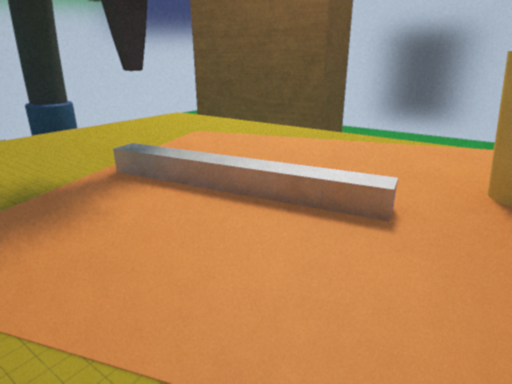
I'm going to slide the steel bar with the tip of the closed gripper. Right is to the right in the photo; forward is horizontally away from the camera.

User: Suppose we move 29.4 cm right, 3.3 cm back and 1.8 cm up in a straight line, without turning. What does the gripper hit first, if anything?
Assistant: Nothing
